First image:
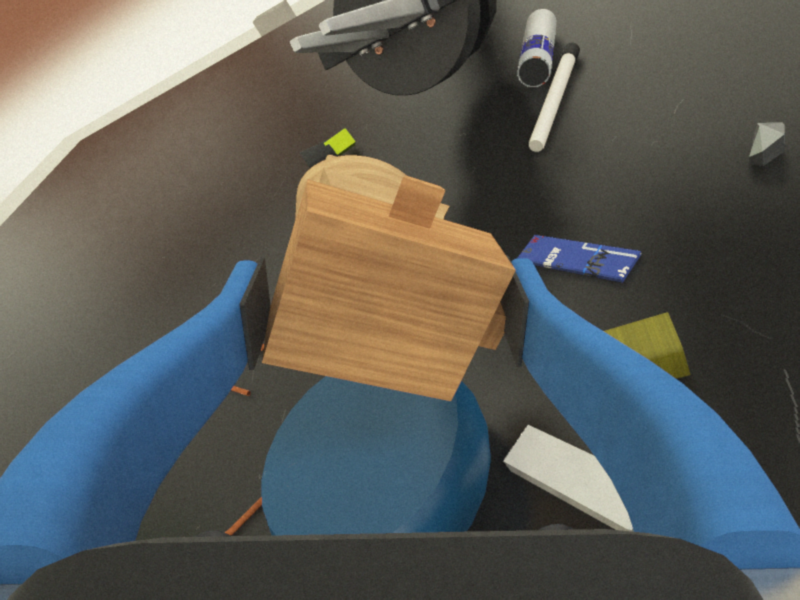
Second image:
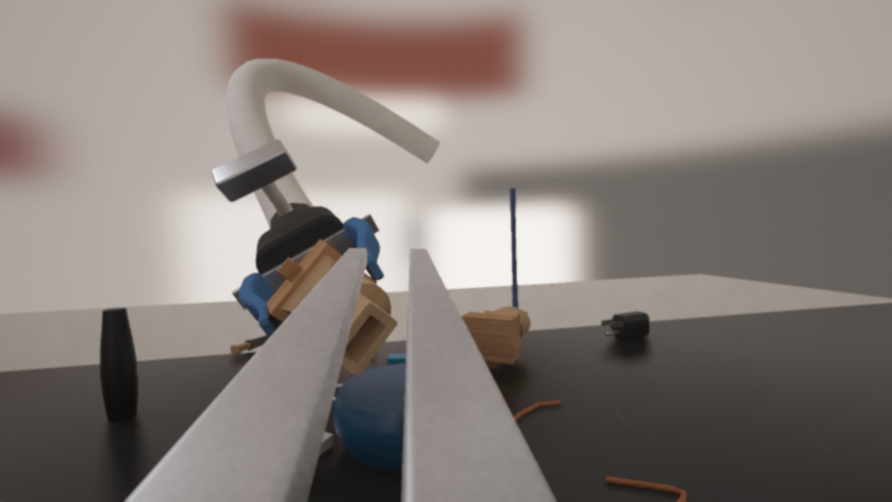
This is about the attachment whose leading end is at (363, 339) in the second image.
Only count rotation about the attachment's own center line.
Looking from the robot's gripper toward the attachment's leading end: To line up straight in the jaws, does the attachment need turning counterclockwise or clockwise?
Counterclockwise
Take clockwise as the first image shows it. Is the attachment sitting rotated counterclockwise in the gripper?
No
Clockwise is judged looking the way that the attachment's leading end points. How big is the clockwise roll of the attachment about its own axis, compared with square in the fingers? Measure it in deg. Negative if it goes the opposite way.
20
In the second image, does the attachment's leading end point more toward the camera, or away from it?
Toward
